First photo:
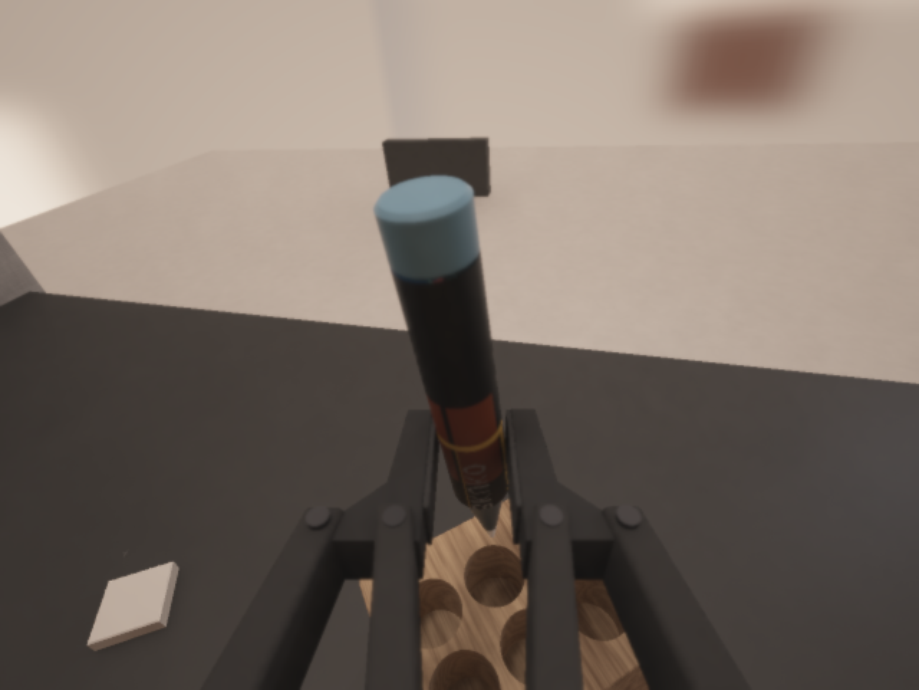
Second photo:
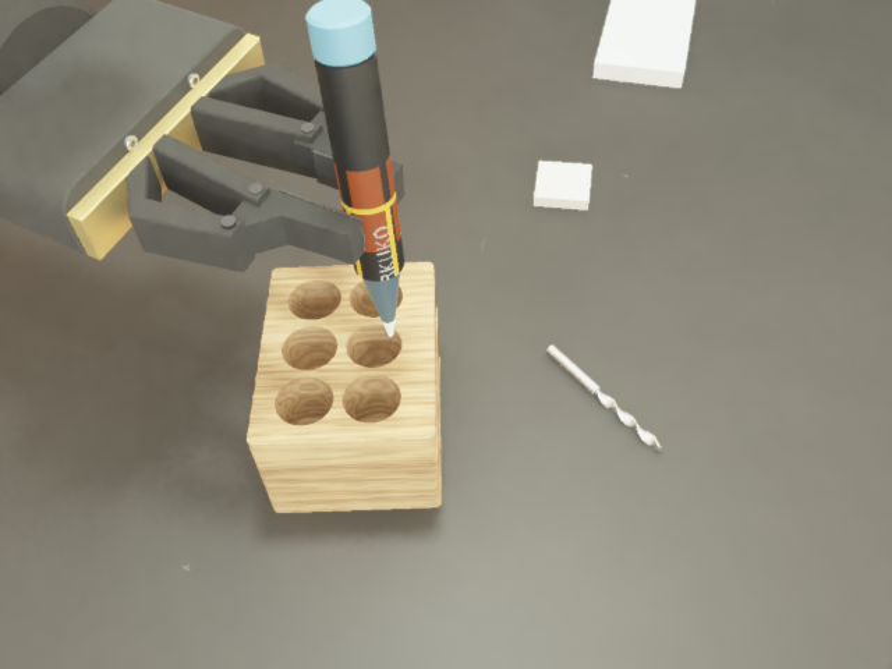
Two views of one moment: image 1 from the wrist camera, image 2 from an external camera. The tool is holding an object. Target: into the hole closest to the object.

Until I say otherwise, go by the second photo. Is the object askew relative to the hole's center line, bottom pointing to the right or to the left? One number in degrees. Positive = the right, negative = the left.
0.9
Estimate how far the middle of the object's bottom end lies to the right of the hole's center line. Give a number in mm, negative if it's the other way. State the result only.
6.8
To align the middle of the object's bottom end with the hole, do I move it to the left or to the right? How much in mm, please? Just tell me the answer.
Left, 6.8 mm
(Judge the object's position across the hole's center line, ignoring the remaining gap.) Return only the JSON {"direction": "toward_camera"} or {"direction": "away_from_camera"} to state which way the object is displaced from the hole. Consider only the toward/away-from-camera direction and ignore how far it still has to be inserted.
{"direction": "toward_camera"}
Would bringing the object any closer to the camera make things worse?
Yes
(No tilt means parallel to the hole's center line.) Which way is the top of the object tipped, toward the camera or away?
away
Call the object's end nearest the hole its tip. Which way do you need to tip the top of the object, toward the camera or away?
toward
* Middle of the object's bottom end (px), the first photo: (492, 535)
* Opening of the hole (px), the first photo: (494, 574)
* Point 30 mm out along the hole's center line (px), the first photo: (491, 527)
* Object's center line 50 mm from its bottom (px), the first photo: (474, 450)
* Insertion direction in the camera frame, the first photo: [0.07, 0.80, 0.59]
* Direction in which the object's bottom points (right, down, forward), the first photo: [0.14, 0.76, 0.64]
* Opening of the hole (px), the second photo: (374, 345)
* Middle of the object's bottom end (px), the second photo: (390, 334)
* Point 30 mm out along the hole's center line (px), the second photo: (365, 292)
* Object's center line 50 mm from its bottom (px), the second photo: (373, 227)
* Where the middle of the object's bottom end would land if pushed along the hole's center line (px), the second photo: (393, 352)
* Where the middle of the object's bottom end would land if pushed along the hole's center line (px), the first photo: (493, 551)
